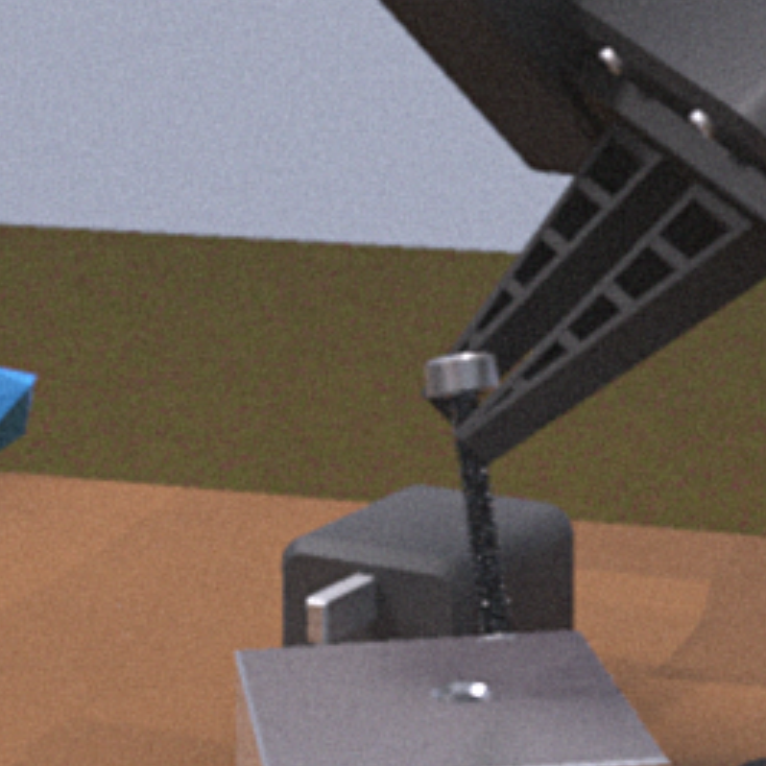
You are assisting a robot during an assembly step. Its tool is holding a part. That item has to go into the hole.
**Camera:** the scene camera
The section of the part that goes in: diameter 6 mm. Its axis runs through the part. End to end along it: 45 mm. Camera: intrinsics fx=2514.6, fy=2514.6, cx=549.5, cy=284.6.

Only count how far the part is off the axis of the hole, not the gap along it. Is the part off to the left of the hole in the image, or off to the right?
It's off to the right.
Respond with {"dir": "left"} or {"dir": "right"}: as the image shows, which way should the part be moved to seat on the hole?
{"dir": "left"}
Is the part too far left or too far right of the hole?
right
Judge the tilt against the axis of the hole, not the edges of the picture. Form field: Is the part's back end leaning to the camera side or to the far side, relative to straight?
The back end leans 18° to the far side.
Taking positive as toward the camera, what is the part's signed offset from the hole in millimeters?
-2.3 mm
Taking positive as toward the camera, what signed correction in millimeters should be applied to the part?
+2.3 mm
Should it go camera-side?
Yes.
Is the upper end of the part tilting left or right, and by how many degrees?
Left, 8 degrees
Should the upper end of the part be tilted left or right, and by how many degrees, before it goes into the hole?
Right, 8 degrees
